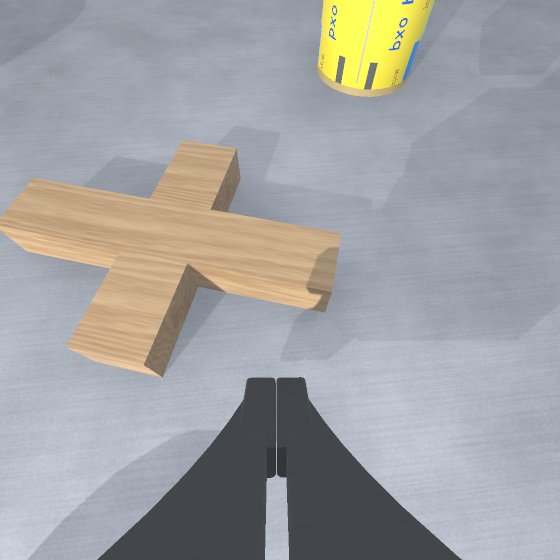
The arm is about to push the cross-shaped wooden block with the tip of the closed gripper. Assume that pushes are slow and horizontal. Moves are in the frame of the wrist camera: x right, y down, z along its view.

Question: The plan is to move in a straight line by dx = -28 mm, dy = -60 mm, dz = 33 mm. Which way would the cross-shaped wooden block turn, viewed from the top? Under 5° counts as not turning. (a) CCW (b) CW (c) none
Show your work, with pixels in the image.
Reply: The push goes from [276, 389] to [214, 231].
In the image, it goes mostly up.
The center of mass is at [174, 242]. Projected to the push's height, it's at [172, 238].
The push's line passes right of the center of mass.
Pushing up, right of the center of mass, turns it counterclockwise.
Answer: a
